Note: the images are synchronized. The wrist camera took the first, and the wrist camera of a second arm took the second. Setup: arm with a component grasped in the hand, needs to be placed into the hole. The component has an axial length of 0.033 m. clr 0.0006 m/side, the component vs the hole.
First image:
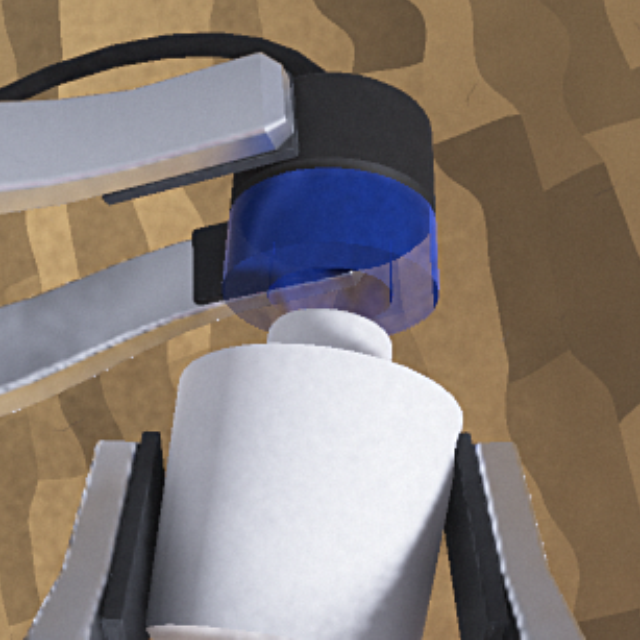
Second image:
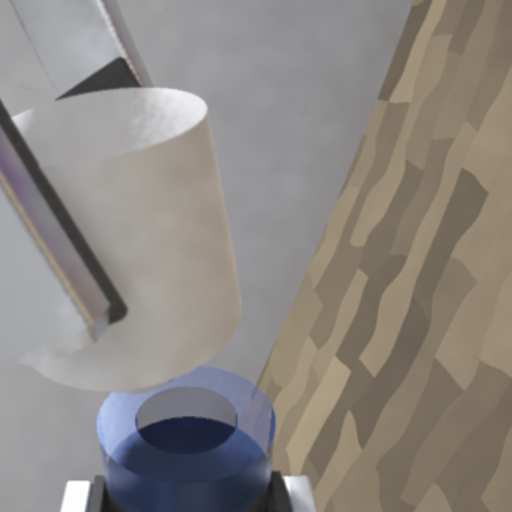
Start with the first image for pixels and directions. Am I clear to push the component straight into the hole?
No. Swing the component's rear end 6° right and 3° away from the camera, pivoting on its tip. Move the component 6 mm away from the camera. Then guide it straight in.

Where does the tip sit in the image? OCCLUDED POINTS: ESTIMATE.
[330, 338]

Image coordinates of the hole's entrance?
[330, 297]

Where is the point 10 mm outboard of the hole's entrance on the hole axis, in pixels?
[327, 379]

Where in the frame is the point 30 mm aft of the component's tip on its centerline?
[284, 625]

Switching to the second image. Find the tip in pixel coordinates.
[138, 362]

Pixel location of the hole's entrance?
[186, 418]

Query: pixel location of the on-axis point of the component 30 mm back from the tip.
[97, 147]

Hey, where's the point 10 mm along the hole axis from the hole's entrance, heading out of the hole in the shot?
[184, 359]

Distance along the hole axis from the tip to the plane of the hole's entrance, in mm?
8 mm

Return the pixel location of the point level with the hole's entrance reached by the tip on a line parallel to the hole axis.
[142, 408]

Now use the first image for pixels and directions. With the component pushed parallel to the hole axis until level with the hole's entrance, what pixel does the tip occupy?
[332, 269]

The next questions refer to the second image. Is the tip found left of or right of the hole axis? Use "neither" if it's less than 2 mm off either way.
Left

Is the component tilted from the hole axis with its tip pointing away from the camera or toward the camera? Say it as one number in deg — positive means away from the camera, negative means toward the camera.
5

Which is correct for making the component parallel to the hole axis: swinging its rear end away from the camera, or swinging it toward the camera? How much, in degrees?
Away, 5°
